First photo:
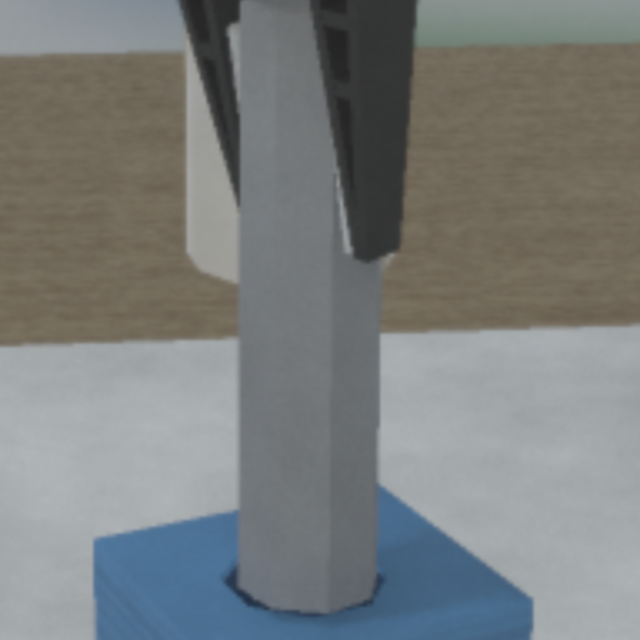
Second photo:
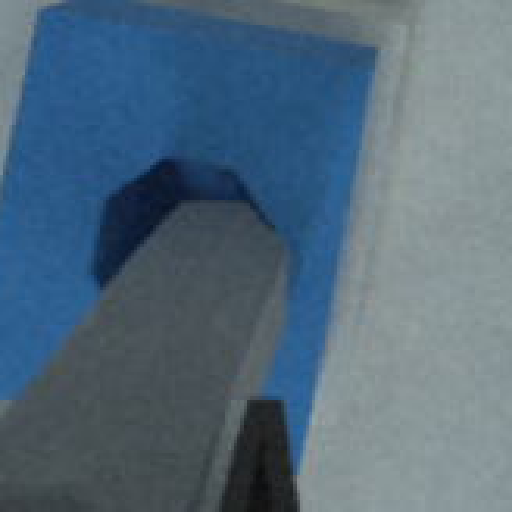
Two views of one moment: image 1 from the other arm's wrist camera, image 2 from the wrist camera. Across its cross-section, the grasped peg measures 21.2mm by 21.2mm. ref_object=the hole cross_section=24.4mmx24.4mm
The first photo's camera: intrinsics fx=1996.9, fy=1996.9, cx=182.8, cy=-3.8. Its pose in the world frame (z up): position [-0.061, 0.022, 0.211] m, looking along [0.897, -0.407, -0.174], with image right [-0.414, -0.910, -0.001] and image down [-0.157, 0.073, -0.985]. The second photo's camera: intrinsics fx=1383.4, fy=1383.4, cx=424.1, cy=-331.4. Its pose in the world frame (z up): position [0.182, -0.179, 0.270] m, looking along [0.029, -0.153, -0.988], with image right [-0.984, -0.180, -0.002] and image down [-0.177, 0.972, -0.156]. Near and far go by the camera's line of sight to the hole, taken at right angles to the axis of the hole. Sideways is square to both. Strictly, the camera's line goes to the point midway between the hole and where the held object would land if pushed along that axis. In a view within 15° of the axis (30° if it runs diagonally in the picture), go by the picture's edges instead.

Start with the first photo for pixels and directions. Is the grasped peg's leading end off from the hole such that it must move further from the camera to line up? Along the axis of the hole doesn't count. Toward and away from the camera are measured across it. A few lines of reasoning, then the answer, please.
The first photo: tip at [308, 583], hole at [304, 576]
The second photo: tip at [212, 279], hole at [180, 252]
Let g be the gap along the axis, d the offset away from the first photo's camera, and s the offset to the right in the first photo
s ≈ 0.6 mm
In the first photo it looks -1.0 mm out along the axis: 0.9 g + 0.44 d = -1.0
In the second photo it looks 5.9 mm across the axis (right is positive): -1.0 d + 0.07 s = 5.9
Solving: g = 1.8 mm, d = -5.9 mm
Answer: Yes
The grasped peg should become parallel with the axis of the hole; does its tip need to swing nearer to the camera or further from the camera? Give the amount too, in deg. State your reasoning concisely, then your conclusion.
If it were straight, the grasped peg would be seen about 64° from end-on
It's seen about 64° from end-on
Its rear end leans 64 - 64 = 0°
Answer: 0°
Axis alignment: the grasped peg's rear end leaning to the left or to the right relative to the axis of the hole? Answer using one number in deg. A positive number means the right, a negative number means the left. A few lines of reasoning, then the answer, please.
Tip at [308, 583]
50 mm back along its center line: [310, 282]
If it were straight, that would be at [311, 282]
The difference has a component of 0.5 px to the left
At about 6.45 px/mm, that's 0.5 / 6.45 = 0.1 mm
Its rear end leans asin(0.1 / 50) = 0° that way
Answer: 0
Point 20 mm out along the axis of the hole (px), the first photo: [305, 460]
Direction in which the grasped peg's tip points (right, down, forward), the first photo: [0.00, 0.99, 0.17]
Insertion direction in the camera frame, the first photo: [0.00, 0.98, 0.17]
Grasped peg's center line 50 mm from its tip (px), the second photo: [139, 412]
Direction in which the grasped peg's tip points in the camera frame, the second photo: [0.00, 0.16, 0.99]
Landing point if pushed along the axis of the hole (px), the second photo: [214, 276]
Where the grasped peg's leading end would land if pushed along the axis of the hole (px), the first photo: [308, 593]
